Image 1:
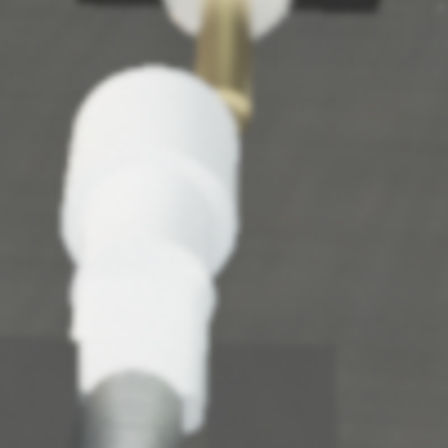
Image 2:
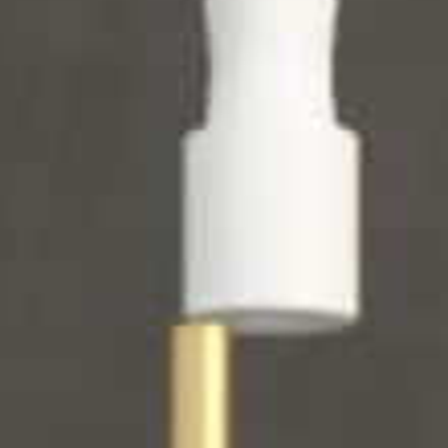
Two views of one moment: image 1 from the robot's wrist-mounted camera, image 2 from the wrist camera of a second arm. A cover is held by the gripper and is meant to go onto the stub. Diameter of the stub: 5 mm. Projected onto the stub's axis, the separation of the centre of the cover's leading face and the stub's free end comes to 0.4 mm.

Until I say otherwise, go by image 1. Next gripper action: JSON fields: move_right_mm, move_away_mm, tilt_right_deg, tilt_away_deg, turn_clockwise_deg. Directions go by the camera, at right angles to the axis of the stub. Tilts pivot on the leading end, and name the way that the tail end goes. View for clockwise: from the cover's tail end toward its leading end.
{"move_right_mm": 5.5, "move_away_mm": -2.2, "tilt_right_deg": 0, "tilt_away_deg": 3, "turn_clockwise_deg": 0}

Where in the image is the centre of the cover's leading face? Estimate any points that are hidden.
[156, 140]

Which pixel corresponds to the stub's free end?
[221, 120]

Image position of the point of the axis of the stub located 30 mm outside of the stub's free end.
[213, 313]

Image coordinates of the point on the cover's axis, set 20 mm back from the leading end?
[146, 256]

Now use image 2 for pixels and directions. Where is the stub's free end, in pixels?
[200, 322]

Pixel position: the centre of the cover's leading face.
[270, 322]

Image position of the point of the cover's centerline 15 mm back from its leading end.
[270, 139]

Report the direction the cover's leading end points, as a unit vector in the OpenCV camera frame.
[0.00, 1.00, -0.08]

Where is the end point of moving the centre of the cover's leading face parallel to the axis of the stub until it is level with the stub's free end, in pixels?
[270, 327]

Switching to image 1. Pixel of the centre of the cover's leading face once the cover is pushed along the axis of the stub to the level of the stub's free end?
[156, 138]

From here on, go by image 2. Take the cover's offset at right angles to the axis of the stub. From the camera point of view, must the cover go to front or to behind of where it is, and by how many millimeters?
To front, 1.9 mm

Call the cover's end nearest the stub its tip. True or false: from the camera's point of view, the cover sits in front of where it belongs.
False
